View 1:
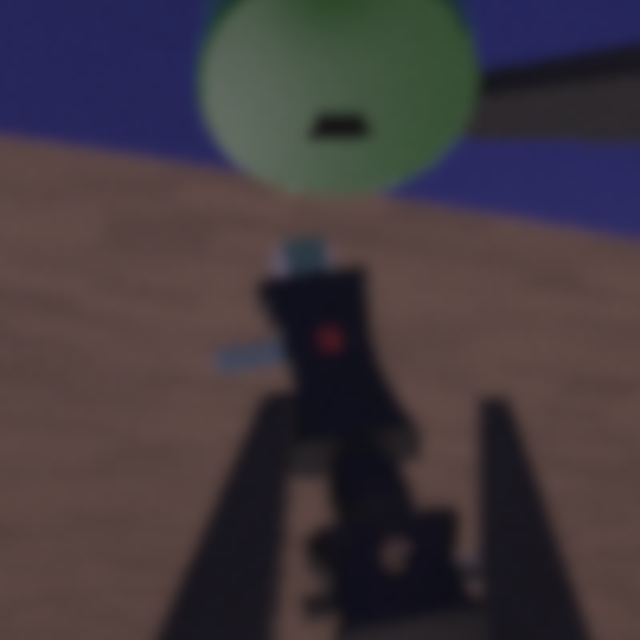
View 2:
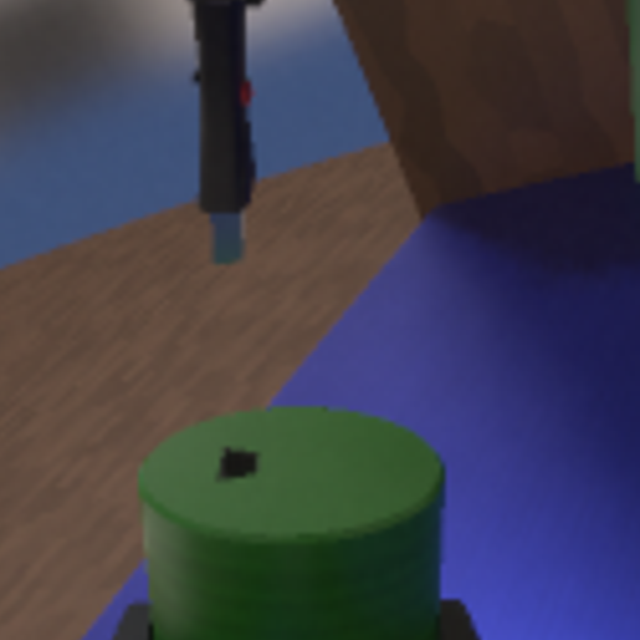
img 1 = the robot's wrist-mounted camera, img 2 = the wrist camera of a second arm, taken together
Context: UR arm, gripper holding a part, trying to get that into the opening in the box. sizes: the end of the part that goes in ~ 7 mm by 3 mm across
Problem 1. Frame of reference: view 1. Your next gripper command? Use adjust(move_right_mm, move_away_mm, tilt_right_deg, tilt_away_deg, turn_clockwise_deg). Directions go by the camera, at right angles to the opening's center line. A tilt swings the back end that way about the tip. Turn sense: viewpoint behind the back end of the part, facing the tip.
adjust(4.7, -0.5, -9, 1, -1)
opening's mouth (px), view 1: (339, 126)
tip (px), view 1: (301, 247)
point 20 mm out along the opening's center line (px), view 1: (343, 225)
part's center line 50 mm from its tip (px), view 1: (398, 594)
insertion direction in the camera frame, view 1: [-0.11, -0.70, 0.71]
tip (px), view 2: (230, 252)
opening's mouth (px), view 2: (239, 463)
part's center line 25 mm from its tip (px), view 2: (221, 30)
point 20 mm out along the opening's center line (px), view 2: (231, 293)
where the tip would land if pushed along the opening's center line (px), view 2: (239, 445)
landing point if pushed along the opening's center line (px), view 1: (301, 130)
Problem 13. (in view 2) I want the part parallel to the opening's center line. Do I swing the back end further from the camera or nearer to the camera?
further
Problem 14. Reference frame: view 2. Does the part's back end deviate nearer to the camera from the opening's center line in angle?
yes
